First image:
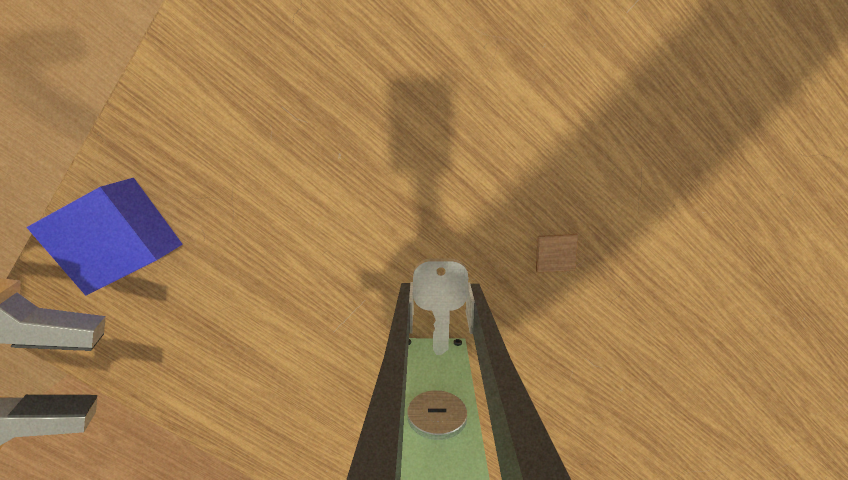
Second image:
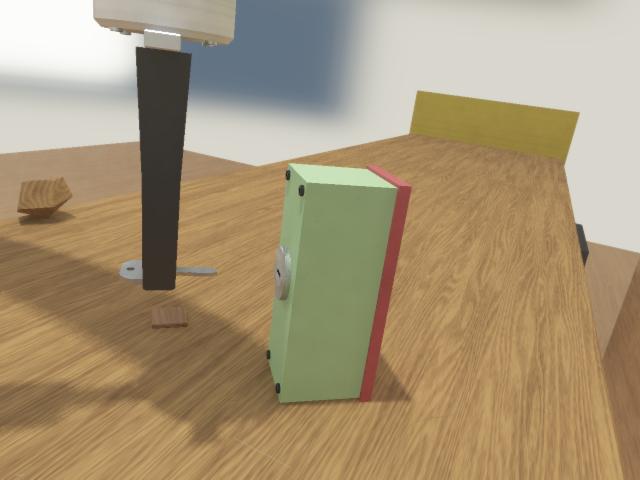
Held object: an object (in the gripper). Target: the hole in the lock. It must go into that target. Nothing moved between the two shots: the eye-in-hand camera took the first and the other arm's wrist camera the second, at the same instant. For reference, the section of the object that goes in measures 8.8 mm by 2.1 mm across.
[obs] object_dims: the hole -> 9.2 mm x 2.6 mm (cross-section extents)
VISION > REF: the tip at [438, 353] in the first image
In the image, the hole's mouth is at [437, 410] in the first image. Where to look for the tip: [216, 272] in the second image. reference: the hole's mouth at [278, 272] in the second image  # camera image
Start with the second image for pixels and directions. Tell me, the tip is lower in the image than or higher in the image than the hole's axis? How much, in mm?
lower, 0.1 mm
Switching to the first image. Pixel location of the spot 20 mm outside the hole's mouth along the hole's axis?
[438, 377]
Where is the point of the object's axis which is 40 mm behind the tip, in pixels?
[440, 276]
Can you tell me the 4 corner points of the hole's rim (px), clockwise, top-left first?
[428, 408], [446, 408], [446, 412], [428, 412]
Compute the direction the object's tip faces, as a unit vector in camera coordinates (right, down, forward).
[-0.01, 0.94, 0.34]
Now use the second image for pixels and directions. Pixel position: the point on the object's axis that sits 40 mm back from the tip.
[136, 271]
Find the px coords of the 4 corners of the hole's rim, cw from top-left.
[277, 267], [280, 274], [280, 278], [277, 271]
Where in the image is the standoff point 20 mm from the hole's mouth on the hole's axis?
[242, 272]
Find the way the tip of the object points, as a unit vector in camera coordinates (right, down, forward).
[0.96, 0.03, 0.28]
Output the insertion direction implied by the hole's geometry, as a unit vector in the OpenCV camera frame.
[0.96, 0.03, 0.28]
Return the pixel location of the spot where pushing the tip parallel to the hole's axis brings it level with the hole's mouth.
[278, 273]
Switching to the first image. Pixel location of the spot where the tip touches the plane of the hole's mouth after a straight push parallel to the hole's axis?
[437, 410]
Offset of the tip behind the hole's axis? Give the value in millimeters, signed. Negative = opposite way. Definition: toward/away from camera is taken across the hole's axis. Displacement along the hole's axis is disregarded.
+0.1
